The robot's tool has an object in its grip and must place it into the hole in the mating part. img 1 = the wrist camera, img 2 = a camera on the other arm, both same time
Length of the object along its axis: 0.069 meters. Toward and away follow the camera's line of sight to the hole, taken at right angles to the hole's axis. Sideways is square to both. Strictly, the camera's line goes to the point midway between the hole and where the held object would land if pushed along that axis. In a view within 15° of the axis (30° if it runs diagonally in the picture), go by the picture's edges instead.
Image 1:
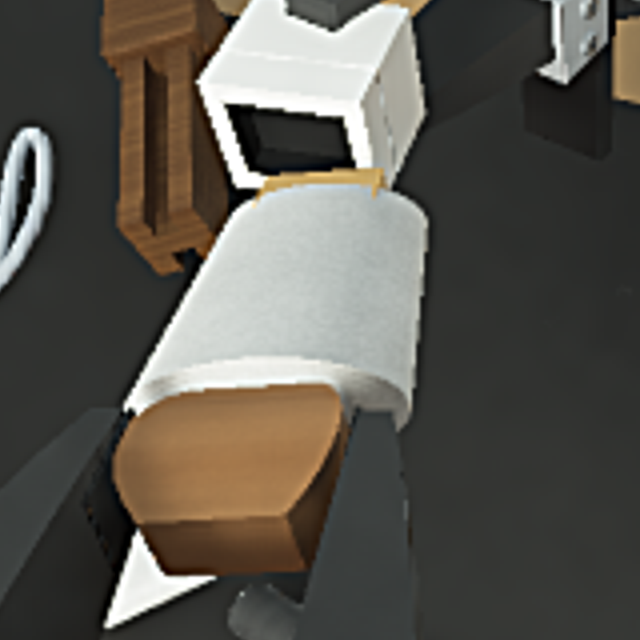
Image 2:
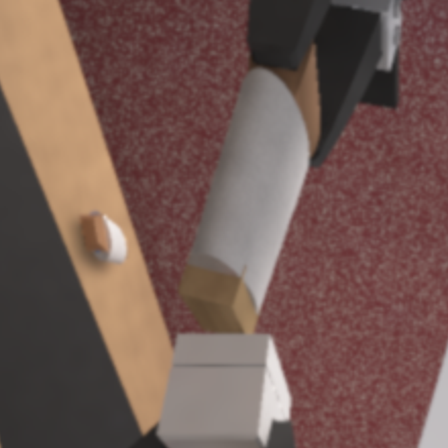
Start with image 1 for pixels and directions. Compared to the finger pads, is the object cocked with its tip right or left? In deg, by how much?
0°
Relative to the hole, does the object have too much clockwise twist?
No.
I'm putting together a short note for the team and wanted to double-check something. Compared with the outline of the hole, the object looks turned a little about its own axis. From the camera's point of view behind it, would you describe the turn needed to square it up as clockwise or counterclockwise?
Clockwise
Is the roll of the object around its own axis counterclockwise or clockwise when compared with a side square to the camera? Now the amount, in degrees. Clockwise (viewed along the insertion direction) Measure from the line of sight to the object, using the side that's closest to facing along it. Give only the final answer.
counterclockwise, 29°
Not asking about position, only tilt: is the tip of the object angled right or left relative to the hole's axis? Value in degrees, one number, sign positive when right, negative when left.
-4
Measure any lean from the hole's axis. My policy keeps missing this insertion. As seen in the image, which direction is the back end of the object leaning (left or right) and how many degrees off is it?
Right, 4 degrees
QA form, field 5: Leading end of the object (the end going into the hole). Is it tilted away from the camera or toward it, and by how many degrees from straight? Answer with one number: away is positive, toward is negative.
18°
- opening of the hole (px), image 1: (293, 146)
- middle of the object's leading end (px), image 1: (334, 205)
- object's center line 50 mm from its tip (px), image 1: (263, 424)
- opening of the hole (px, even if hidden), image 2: (239, 369)
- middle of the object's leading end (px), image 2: (216, 319)
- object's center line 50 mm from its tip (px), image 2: (277, 128)
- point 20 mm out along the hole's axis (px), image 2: (249, 300)
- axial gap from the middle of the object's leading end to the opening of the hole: 7 mm
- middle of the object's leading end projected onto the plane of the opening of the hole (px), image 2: (211, 346)
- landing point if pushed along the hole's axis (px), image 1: (350, 173)
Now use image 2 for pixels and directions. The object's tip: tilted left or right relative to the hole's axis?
left
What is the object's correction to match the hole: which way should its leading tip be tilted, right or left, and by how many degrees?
Right, 8 degrees
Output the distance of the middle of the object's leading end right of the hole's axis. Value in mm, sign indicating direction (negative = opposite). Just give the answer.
-6
